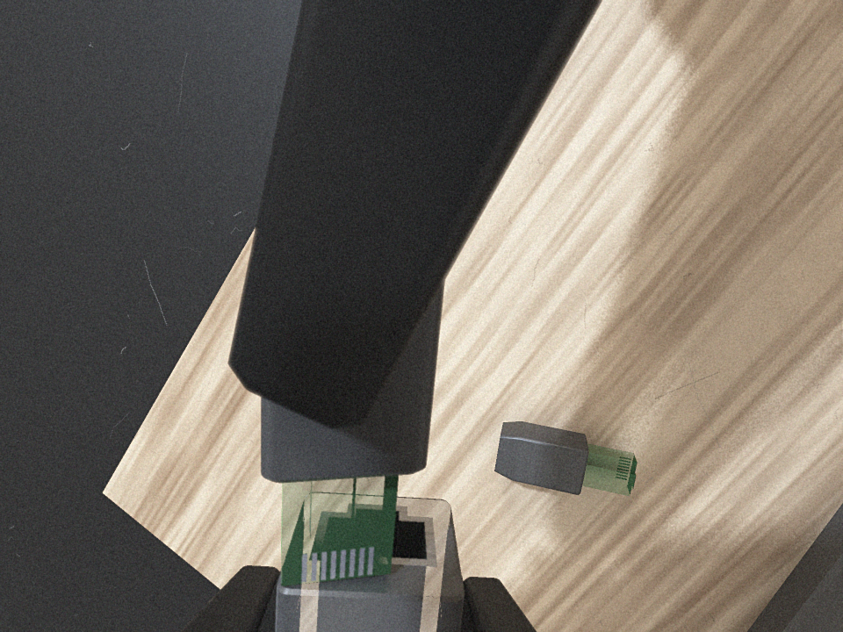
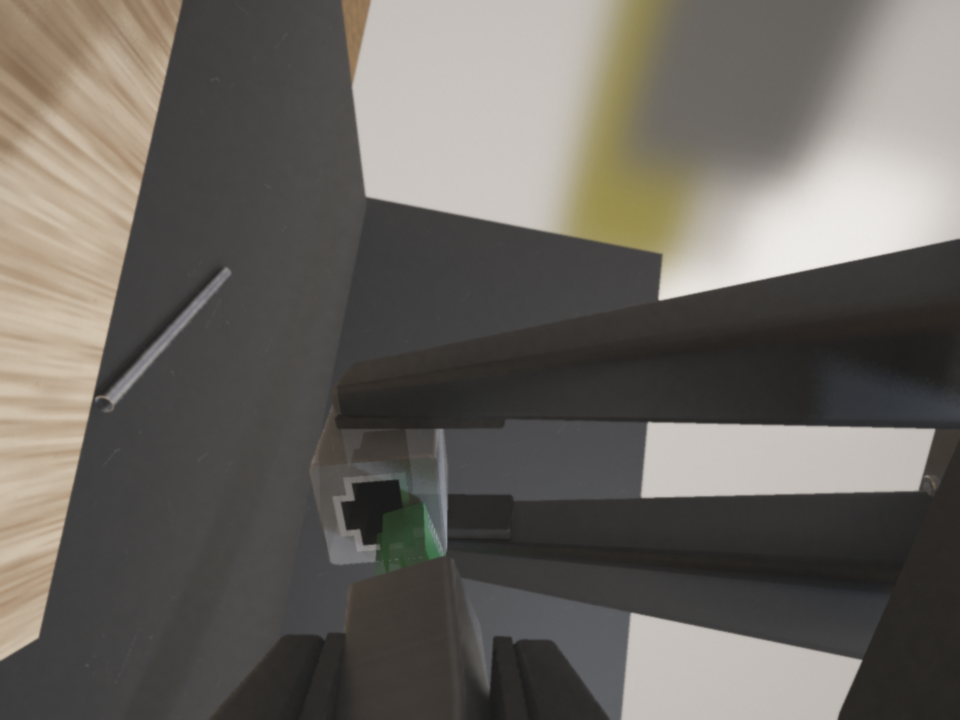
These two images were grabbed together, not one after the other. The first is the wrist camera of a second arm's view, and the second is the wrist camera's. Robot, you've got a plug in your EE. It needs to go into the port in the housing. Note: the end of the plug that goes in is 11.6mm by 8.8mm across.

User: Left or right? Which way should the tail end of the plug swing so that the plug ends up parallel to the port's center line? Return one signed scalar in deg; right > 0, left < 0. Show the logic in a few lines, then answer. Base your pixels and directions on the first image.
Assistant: Tip at (334, 559)
10 mm back along its center line: (338, 482)
If it were straight, that would be at (339, 479)
The difference has a component of 0.6 px left
At about 9.34 px/mm, that's 0.6 / 9.34 = 0.1 mm
Its tail end leans asin(0.1 / 10) = 1° that way, so its tip points right
Answer: 1

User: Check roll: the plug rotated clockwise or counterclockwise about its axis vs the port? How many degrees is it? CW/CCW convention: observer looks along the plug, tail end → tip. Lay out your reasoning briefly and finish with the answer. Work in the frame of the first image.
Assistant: Across its tip, its midline runs from (281, 565) to (385, 554)
Matched to the port, that would run from (282, 557) to (385, 562)
So it's rolled about 12° counterclockwise
Answer: 12 degrees counterclockwise

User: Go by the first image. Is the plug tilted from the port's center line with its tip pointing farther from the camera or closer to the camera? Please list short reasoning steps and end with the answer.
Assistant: If it were straight, the plug would be seen about 53° from end-on
It's seen about 49° from end-on
Its tail end leans 53 - 49 = 4° closer to the camera, so its tip points farther from the camera
Answer: Farther

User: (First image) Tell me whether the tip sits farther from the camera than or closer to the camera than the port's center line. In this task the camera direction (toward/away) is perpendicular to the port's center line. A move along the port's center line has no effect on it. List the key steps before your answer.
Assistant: The first image: tip at (334, 559), port at (375, 537)
The second image: tip at (415, 534), port at (380, 513)
Let g be the gap along the axis, d the offset away from the first image's camera, and s the offset to the right in the first image
s ≈ -4.6 mm
In the first image it looks -2.6 mm out along the axis: 0.82 g + 0.58 d + 0.02 s = -2.6
In the second image it looks 6.0 mm across the axis (right is positive): -0.95 d - 0.3 s = 6.0
Solving: g = 0.4 mm, d = -4.9 mm
Answer: Closer
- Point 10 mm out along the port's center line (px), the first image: (381, 462)
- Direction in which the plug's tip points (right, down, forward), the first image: [-0.09, 0.96, 0.28]
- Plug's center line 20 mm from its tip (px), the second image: (417, 636)
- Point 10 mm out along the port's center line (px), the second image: (373, 557)
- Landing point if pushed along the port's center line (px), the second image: (415, 532)
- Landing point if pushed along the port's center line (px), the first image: (334, 563)

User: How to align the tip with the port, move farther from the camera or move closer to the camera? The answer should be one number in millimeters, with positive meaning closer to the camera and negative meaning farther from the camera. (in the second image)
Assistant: 3.2

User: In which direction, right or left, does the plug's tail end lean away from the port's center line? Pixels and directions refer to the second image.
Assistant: Right

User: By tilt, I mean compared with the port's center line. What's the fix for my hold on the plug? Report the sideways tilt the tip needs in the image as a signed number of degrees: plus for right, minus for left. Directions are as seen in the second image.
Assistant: 4°
